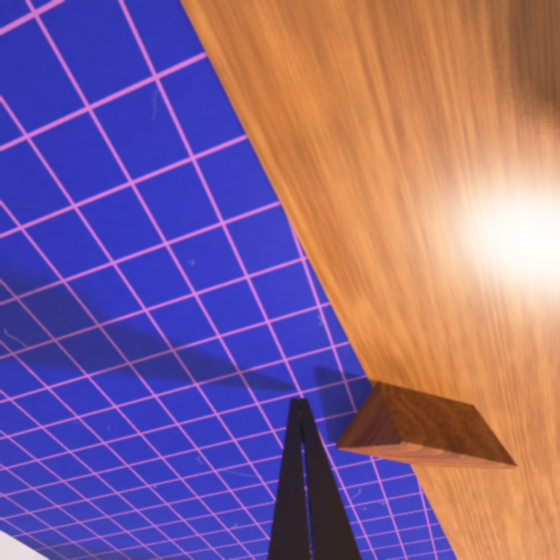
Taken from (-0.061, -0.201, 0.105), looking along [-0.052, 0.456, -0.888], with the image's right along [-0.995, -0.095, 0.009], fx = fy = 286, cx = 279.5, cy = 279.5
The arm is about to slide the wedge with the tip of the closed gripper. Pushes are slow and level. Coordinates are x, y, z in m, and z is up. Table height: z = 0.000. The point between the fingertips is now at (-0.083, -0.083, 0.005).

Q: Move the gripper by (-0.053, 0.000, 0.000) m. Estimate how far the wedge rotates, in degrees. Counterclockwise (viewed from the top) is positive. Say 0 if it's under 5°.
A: -17

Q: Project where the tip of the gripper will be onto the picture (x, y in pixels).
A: (401, 406)

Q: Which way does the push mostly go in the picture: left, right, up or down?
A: right

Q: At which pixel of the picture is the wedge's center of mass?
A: (417, 435)

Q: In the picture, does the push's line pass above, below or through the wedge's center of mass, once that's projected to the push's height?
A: Above it
